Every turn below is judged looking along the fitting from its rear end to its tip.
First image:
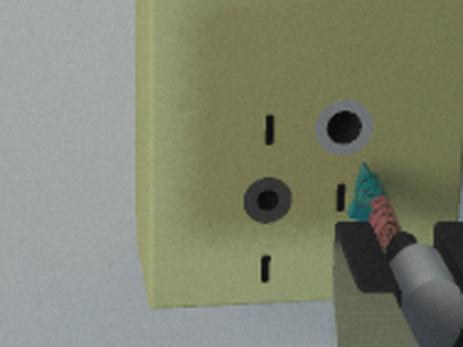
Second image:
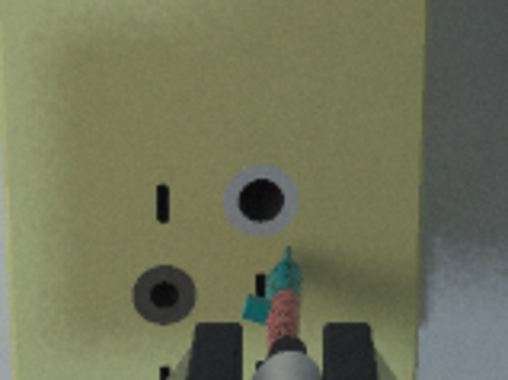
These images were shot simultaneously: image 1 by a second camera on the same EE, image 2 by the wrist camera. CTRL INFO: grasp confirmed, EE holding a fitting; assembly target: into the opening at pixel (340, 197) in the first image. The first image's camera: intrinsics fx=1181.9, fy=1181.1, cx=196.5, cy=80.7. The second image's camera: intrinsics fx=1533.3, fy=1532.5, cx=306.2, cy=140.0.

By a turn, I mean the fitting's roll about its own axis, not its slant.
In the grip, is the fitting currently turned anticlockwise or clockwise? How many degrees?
Clockwise, 17 deg
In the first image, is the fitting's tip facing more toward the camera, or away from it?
Away
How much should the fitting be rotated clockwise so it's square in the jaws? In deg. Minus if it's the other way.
-17
